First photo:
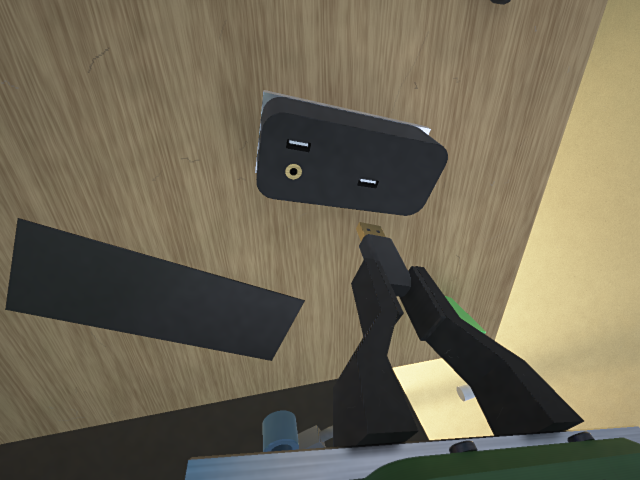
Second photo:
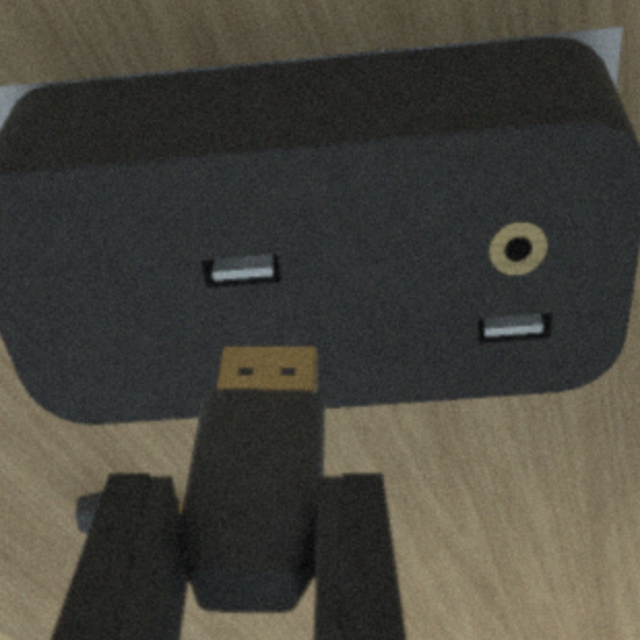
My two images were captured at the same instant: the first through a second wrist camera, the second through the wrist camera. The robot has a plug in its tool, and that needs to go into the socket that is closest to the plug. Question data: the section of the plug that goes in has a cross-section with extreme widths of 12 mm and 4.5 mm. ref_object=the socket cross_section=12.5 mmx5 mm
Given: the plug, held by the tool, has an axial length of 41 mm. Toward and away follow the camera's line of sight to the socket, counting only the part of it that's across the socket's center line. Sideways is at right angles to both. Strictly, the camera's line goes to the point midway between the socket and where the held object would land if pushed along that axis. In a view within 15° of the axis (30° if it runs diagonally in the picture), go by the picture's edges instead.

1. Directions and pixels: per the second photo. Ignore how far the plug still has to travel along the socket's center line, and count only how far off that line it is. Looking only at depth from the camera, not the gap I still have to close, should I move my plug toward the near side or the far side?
Toward the far side.
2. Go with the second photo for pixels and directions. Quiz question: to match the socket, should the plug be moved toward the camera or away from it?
Away from it
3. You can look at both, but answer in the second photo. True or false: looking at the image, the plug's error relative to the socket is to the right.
True
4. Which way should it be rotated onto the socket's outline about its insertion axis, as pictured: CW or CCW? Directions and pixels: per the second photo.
CCW
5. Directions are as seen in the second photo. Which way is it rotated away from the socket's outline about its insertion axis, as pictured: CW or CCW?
CW
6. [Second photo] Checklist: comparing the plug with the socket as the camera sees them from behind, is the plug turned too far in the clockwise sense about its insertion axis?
Yes
